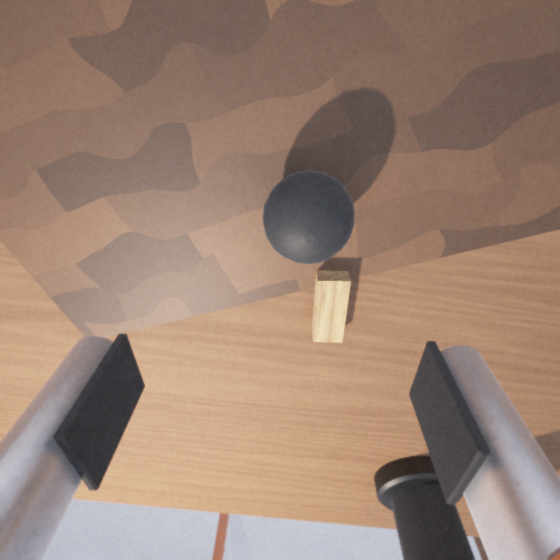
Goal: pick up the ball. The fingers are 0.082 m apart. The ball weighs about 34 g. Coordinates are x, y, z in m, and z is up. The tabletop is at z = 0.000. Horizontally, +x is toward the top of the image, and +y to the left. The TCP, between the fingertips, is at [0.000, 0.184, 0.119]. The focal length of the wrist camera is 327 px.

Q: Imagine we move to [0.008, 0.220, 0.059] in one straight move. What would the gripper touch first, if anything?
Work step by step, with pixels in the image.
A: Path of the gripper's tip: [275, 364] to [200, 242]
Height above the table: 0.119 m to 0.059 m
Nothing is in the way.
Answer: Nothing

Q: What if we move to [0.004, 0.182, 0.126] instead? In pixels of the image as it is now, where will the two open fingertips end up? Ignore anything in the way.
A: [134, 370] and [436, 378]

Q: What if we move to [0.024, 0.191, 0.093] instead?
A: [131, 247] and [385, 252]

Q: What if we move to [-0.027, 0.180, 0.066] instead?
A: [204, 314] and [377, 318]
